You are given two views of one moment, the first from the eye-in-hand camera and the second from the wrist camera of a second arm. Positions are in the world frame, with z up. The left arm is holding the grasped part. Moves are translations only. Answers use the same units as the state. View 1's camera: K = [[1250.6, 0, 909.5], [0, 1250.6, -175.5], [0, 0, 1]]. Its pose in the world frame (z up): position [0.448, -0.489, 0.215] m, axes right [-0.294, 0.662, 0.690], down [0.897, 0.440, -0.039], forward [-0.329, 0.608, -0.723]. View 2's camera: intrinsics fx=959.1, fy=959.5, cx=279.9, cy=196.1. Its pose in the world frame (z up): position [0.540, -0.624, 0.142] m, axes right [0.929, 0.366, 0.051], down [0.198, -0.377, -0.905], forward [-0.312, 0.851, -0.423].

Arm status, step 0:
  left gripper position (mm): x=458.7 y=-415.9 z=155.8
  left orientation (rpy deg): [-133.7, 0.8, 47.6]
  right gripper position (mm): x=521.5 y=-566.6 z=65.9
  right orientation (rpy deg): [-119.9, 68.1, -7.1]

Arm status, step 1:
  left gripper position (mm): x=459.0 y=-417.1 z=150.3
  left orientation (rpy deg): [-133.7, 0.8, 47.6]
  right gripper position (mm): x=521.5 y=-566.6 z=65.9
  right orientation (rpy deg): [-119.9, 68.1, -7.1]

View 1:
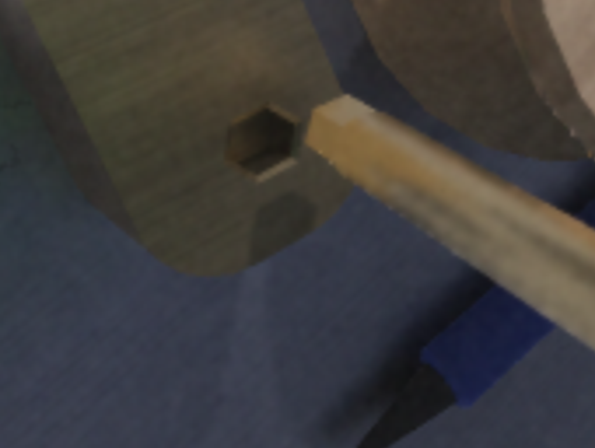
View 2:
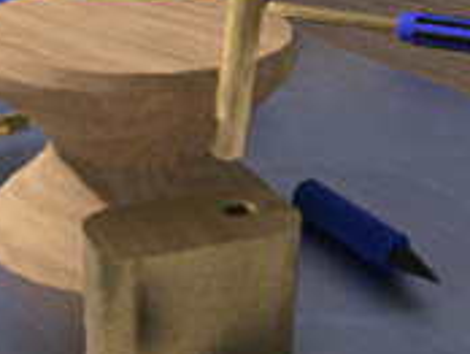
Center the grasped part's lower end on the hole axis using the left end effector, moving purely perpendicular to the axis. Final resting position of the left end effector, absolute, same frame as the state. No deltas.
x=463.7 y=-420.3 z=150.3
